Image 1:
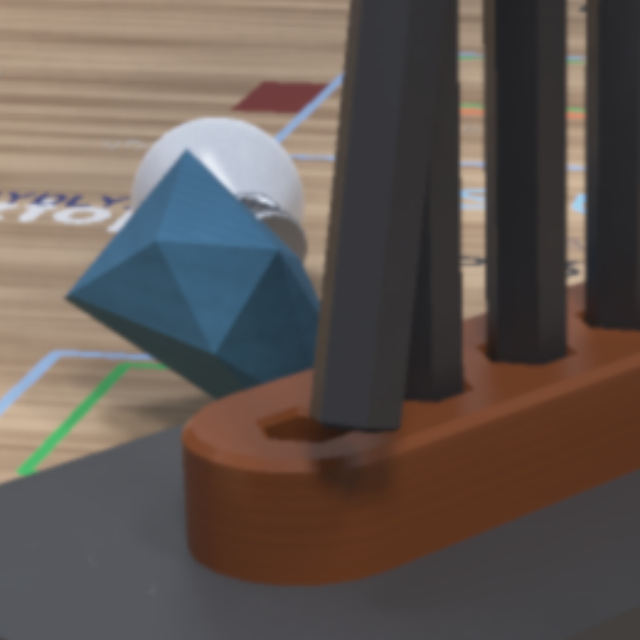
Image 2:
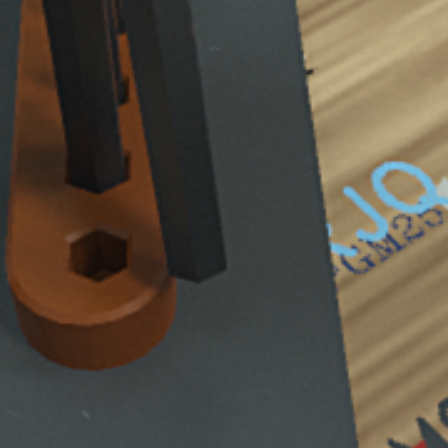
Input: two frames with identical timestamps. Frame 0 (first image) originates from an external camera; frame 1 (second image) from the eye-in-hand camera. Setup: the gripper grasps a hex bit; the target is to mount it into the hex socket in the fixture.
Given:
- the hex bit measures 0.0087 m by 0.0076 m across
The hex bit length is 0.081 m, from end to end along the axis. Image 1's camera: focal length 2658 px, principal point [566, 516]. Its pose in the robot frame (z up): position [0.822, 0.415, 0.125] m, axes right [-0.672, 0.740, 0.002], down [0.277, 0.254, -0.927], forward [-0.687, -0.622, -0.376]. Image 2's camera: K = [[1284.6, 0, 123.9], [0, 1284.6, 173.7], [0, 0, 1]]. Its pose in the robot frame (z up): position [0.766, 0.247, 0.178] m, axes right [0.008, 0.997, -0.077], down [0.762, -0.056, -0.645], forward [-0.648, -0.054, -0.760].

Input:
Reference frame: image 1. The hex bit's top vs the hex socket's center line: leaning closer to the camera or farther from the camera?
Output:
Farther

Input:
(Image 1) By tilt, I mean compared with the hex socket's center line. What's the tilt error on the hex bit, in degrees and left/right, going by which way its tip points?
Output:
8° left

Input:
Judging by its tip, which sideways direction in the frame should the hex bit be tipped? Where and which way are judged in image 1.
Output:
Right

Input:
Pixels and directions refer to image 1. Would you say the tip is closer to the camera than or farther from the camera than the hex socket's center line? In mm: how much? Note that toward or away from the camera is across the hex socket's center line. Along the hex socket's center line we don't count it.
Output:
14.7 mm closer

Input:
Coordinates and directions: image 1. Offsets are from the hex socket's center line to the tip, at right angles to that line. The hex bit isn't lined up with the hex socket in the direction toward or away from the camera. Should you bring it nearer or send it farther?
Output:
Farther

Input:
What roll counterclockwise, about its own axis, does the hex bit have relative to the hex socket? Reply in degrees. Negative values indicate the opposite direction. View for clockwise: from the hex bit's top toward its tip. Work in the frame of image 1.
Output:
0

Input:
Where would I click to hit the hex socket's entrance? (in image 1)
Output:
[308, 424]

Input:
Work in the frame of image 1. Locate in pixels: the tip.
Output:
[354, 427]

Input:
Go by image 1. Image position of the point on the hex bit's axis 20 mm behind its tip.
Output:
[376, 208]

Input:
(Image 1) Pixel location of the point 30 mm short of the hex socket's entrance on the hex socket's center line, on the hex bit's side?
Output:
[297, 121]

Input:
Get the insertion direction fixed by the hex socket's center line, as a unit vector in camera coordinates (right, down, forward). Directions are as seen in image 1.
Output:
[0.00, 0.93, 0.38]

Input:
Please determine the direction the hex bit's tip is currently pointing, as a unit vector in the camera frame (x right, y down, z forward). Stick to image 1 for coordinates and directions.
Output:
[-0.11, 0.98, 0.14]

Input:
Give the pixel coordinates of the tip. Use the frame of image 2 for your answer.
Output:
[197, 265]

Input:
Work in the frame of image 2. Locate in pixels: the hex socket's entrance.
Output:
[97, 251]

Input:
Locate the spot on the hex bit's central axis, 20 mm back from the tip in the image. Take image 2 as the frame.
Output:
[178, 139]

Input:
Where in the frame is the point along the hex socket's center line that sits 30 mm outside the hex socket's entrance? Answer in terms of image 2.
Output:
[74, 102]

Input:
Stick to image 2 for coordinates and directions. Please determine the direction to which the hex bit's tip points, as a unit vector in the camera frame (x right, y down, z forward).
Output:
[0.15, 0.81, 0.57]

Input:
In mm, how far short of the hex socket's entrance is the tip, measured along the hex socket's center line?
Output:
5.0 mm

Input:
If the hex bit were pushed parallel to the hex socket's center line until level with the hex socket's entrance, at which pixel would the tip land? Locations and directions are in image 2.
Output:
[199, 286]

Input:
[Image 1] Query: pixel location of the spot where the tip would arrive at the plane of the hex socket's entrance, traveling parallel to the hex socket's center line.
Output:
[355, 477]

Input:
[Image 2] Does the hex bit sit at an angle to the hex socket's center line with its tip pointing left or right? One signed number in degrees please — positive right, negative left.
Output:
4

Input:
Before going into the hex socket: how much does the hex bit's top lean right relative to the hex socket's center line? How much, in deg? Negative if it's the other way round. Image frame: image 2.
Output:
-4
